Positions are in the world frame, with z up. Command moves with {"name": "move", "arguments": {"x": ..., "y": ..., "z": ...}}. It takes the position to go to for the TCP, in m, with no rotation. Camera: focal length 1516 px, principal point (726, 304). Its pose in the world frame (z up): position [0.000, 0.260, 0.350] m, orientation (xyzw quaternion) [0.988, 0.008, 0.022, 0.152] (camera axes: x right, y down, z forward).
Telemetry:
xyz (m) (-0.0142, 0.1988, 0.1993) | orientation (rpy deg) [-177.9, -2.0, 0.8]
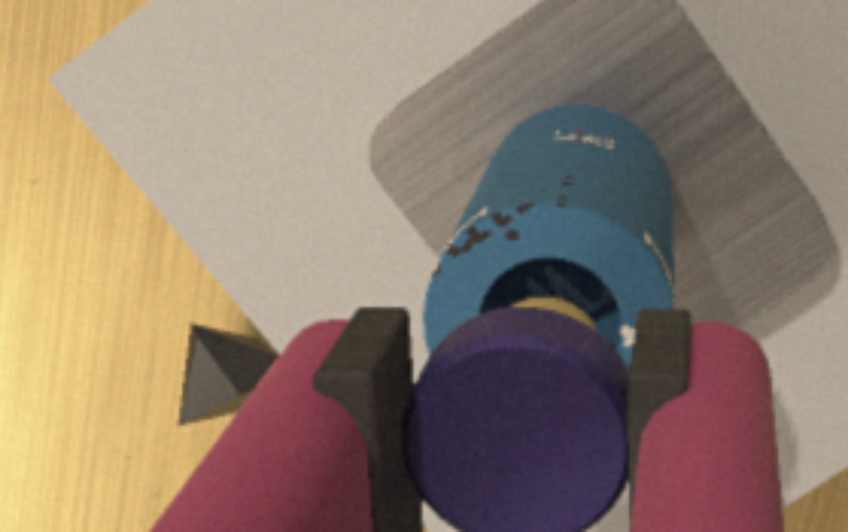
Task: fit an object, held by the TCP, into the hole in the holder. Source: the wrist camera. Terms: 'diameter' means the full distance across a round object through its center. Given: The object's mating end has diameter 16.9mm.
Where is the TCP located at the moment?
(-0.0142, 0.1988, 0.1993)
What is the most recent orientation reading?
[-177.9, -2.0, 0.8]
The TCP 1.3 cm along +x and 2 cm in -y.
{"name": "move", "arguments": {"x": -0.0012, "y": 0.1788, "z": 0.1993}}
